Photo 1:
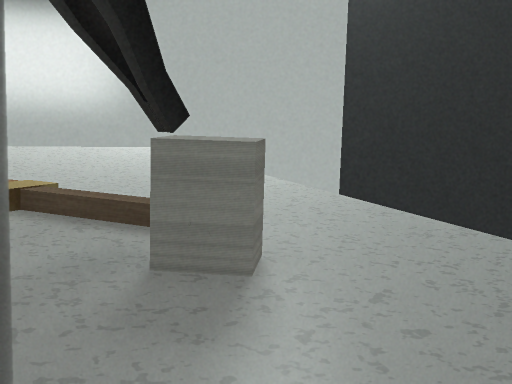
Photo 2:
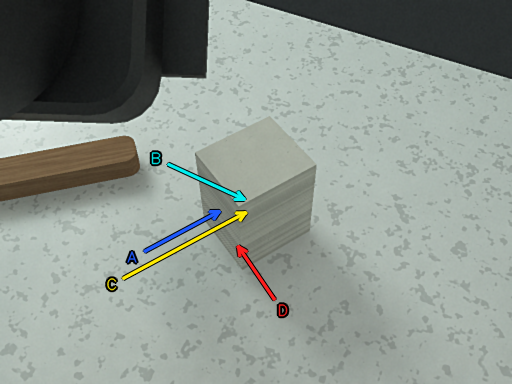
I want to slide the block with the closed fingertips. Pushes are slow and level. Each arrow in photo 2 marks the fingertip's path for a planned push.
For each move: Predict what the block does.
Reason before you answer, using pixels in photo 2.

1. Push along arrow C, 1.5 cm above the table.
Center of mass: (255, 194)
Path: (123, 278) to (245, 212)
The line of the push goes through the center of mass.
That leaves almost no lever to turn it.
Answer: It slides along with almost no turn.
